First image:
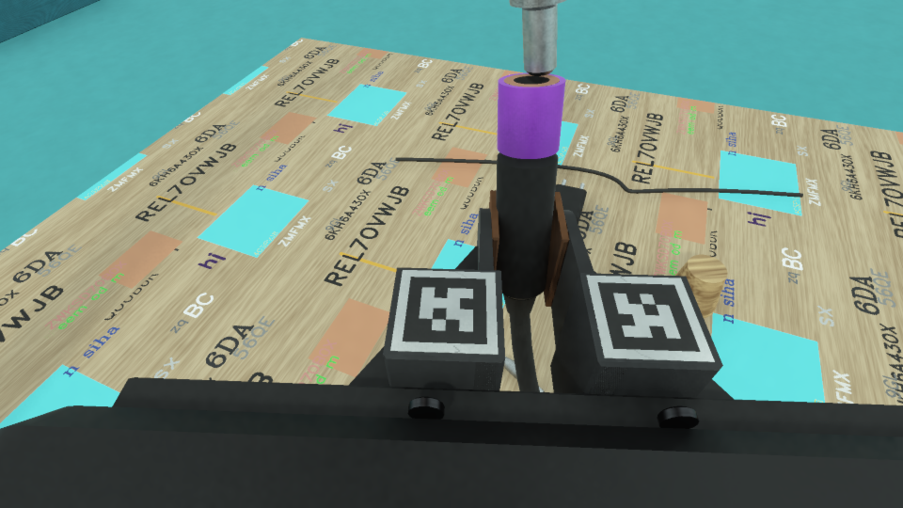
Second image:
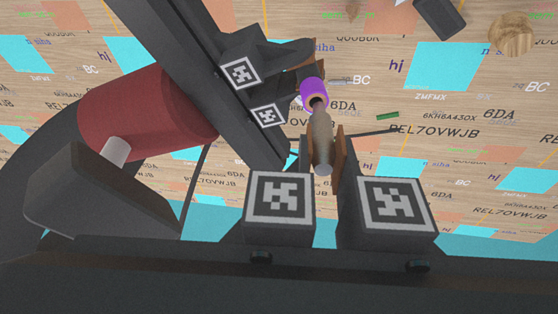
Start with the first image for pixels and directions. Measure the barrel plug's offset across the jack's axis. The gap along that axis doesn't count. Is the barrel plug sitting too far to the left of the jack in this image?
No
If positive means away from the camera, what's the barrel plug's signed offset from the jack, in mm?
+0.8 mm
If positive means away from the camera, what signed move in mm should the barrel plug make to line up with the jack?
-0.8 mm
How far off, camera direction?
0.8 mm too far from the camera.
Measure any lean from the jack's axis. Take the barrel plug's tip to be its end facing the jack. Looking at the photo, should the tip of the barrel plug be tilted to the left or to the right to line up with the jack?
To the left.
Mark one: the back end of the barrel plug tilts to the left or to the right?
left
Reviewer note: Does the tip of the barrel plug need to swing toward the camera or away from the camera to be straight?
The tip needs to swing 6° toward the camera.
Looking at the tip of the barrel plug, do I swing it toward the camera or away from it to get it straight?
Toward
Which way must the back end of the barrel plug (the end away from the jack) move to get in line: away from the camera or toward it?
Away from the camera
